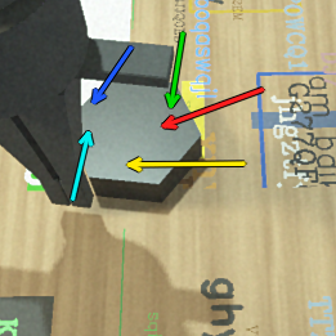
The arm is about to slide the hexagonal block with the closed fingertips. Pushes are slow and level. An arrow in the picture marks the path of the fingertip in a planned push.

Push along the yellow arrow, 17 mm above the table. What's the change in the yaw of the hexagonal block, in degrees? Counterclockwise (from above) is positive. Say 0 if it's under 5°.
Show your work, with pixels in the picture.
The push goes from [243, 163] to [129, 164].
In the picture, it goes mostly left.
The center of mass is at [135, 139]. Projected to the push's height, it's at [134, 134].
The push's line passes below the center of mass.
Pushing left, below the center of mass, turns it clockwise.
Answer: -34
